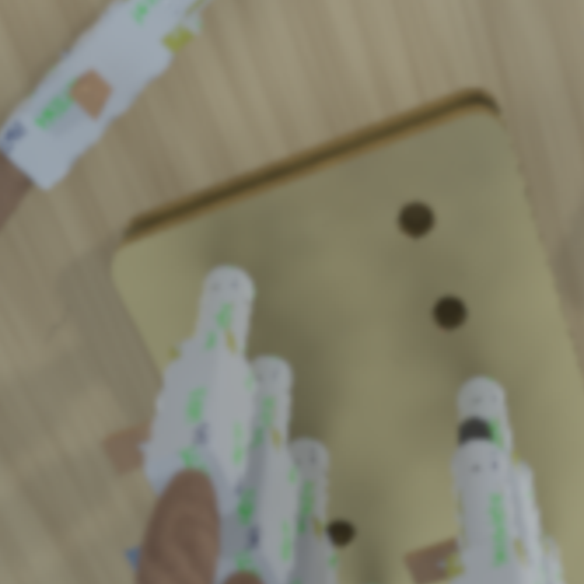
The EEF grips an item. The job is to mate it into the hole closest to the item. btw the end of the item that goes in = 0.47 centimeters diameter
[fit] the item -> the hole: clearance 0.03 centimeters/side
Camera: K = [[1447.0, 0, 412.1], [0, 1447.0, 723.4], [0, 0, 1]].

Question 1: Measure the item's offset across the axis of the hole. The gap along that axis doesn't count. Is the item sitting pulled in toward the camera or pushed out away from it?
Pushed out away from the camera, 3.7 mm.

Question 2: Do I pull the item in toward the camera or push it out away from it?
Pull it in toward the camera, 3.7 mm.

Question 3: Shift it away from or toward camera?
Toward

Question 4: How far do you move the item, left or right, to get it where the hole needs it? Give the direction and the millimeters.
1.4 mm left

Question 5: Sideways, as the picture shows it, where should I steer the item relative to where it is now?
Further left
